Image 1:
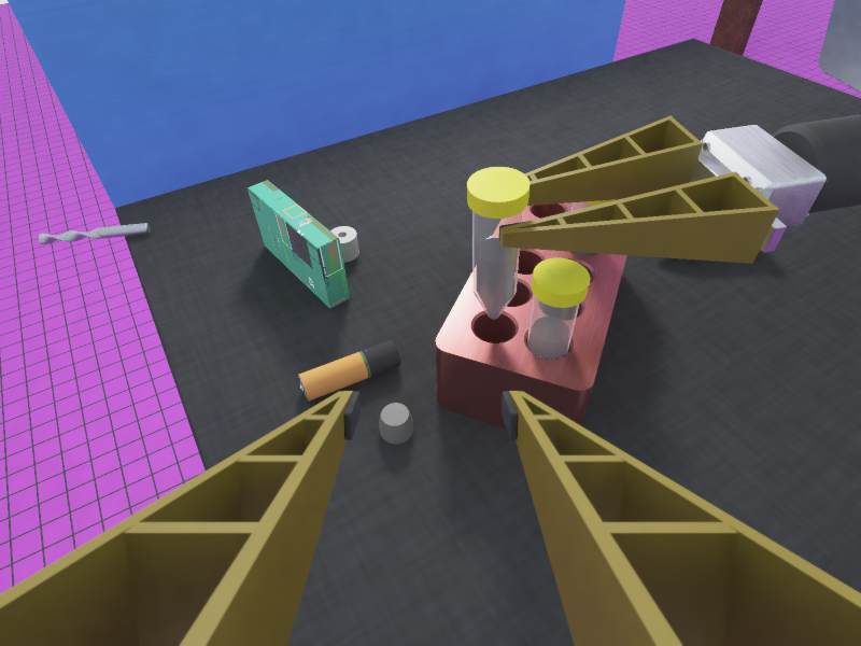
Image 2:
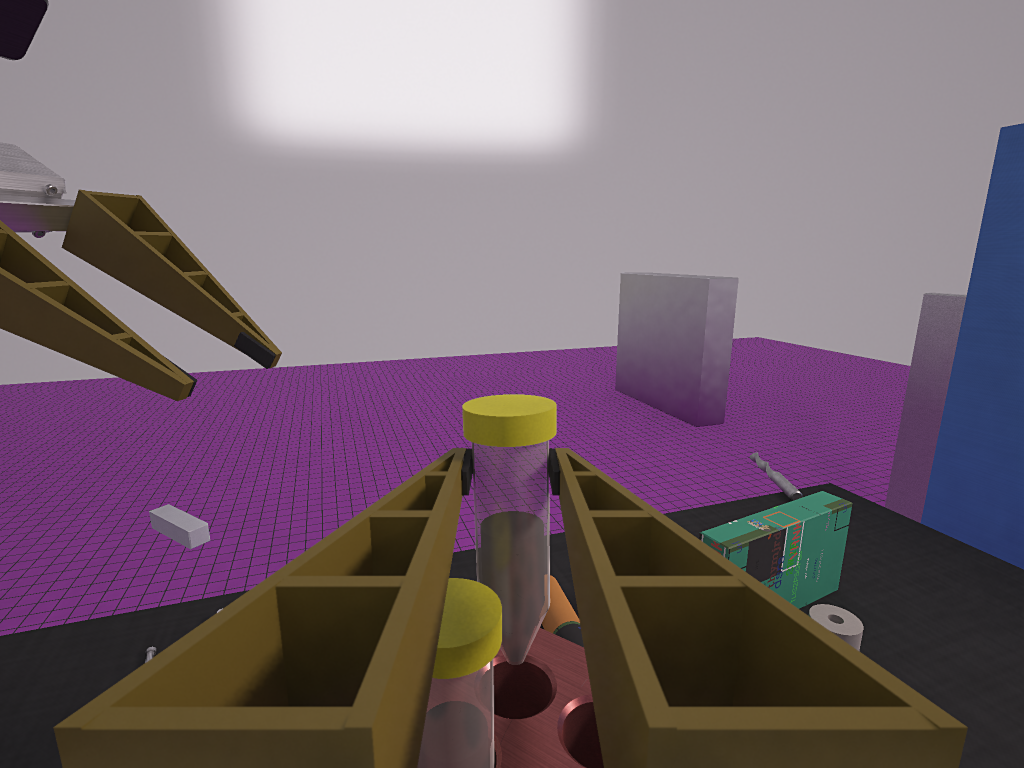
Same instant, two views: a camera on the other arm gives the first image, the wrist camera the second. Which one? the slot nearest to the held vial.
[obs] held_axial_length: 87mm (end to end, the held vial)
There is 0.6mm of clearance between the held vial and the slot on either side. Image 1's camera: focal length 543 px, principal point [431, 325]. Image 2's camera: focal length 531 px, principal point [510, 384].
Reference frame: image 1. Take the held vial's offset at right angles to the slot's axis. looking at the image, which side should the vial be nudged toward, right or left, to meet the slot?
right
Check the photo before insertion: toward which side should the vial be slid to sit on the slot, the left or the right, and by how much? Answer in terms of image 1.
The right, 1.1 mm
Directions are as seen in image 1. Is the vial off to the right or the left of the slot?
It's off to the left.
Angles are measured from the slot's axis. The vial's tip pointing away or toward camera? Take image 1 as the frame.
away
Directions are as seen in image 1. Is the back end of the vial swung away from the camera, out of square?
No
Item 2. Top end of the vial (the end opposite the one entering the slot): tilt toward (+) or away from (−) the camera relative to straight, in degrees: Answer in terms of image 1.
2°
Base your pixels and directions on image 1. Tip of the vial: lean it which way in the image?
Left
